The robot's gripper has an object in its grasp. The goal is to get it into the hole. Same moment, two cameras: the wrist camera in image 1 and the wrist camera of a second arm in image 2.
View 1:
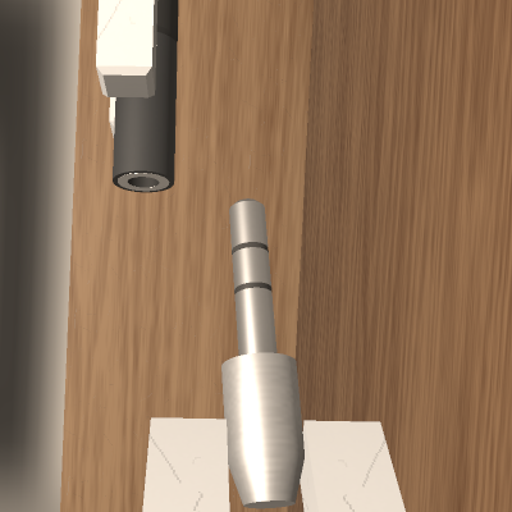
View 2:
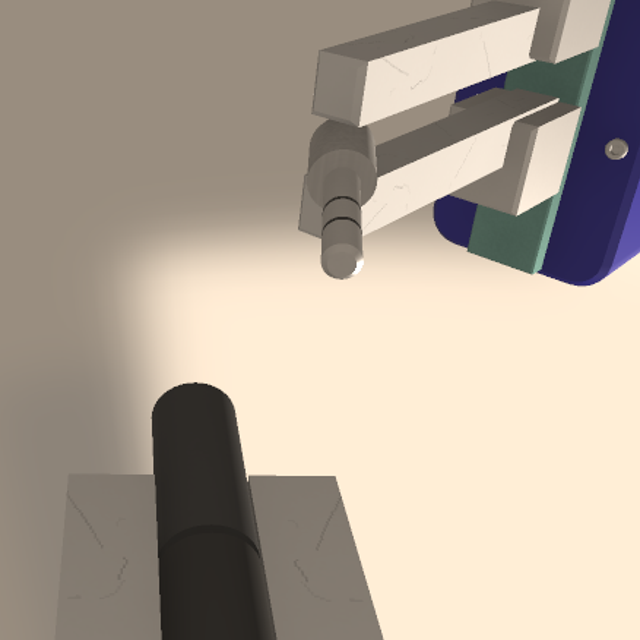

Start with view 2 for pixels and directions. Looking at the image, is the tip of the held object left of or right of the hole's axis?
Right
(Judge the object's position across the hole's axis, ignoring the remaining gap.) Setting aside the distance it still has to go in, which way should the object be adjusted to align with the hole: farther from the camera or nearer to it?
Farther
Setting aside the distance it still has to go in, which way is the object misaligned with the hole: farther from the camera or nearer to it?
Nearer
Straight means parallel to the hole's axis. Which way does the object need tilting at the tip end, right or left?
Right
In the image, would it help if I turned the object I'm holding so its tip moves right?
Yes
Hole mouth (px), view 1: (143, 182)
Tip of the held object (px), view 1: (246, 204)
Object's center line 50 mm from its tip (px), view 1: (268, 487)
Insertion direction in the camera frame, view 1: [0.02, -0.98, 0.20]
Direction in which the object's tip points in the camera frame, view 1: [-0.04, -0.93, 0.38]
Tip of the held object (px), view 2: (341, 264)
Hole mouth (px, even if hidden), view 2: (193, 417)
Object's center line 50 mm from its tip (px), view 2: (341, 138)
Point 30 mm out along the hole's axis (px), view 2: (183, 319)
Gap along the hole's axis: 12 mm
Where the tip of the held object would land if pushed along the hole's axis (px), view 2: (358, 303)
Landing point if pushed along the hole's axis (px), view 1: (246, 140)
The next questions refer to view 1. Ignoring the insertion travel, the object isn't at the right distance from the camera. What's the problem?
It's too close to the camera.
